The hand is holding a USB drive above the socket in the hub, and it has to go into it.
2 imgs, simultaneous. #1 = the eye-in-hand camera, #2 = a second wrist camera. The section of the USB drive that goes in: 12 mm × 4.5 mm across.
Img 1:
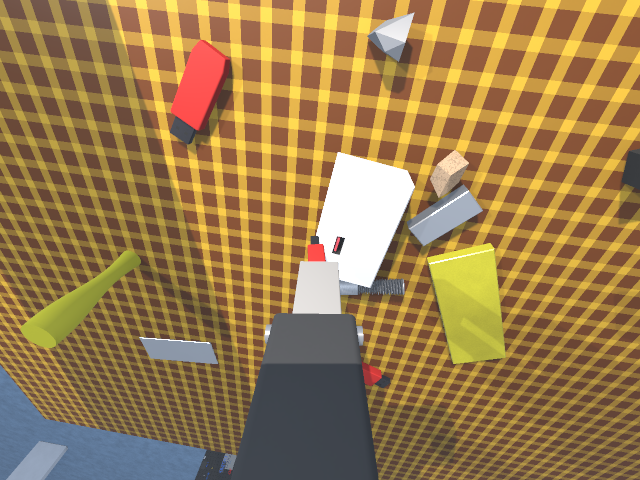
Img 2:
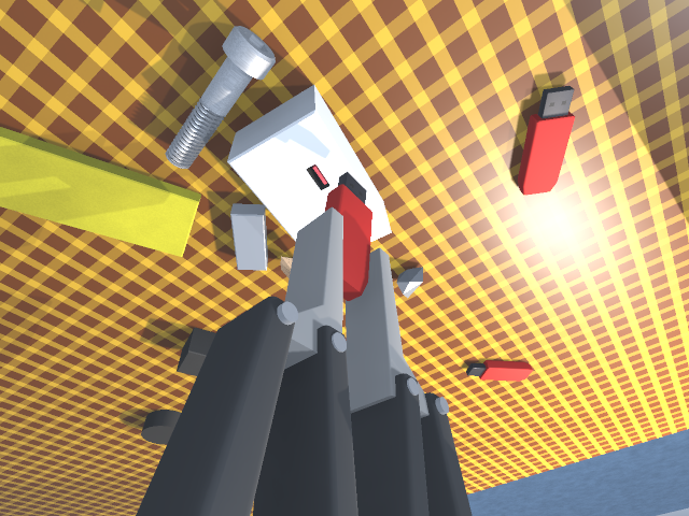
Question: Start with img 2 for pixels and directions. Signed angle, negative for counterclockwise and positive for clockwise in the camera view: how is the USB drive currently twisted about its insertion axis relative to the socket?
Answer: -13°
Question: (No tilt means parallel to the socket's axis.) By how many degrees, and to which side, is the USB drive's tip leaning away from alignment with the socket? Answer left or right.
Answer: 10 degrees, right
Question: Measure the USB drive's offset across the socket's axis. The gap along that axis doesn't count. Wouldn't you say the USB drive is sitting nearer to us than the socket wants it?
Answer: Yes
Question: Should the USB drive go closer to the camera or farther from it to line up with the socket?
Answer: Farther
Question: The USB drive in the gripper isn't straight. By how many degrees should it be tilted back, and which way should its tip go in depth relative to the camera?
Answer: 5°, tip away from the camera
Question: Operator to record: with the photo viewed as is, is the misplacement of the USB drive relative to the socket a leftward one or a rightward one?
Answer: Rightward
